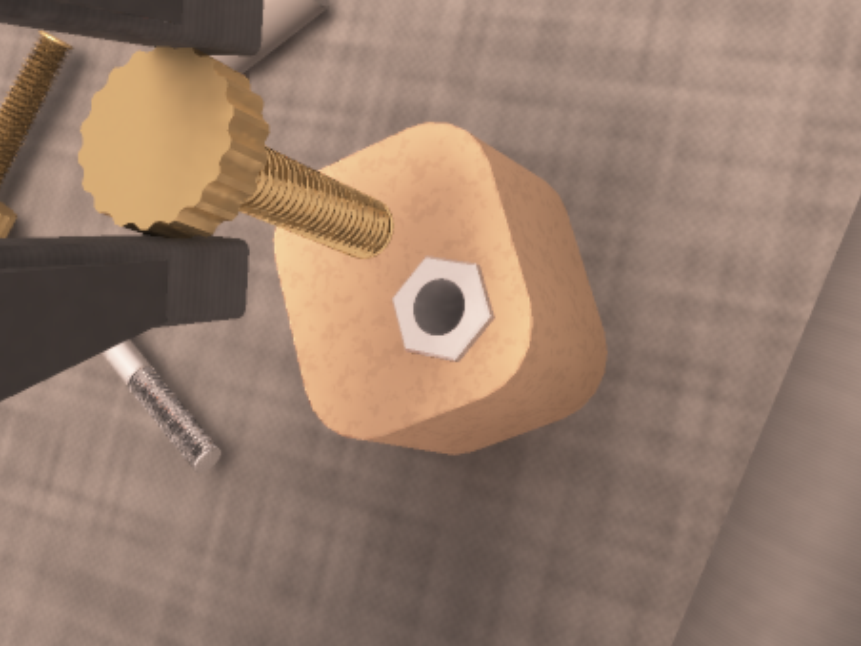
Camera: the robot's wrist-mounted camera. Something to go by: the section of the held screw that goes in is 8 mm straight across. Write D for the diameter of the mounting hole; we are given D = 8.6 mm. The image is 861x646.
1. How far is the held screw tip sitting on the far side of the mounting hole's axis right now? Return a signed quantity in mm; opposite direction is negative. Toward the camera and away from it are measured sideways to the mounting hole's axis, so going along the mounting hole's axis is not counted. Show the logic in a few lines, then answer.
Tip at (367, 229), mounting hole at (438, 307)
Gap along the axis ≈ 33.5 mm
Pushed straight in, it lands at (480, 278)
Its miss has a component of 28.4 px towards the camera
Scale that way ≈ 5.99 px/mm
Offset = 28.4 / 5.99 = 4.7 mm
=> -4.7

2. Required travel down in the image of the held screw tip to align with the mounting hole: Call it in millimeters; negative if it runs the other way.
6.2
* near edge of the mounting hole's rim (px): (462, 316)
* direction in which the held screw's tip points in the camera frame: [0.46, 0.21, 0.87]
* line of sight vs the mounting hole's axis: 29°
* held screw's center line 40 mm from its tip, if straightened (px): (172, 145)
